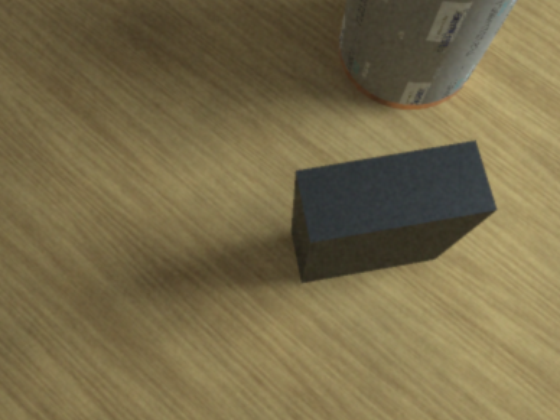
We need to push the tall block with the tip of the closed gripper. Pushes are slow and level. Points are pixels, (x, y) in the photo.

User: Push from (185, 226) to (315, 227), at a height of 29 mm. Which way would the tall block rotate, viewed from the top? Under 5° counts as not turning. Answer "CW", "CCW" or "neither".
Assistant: neither
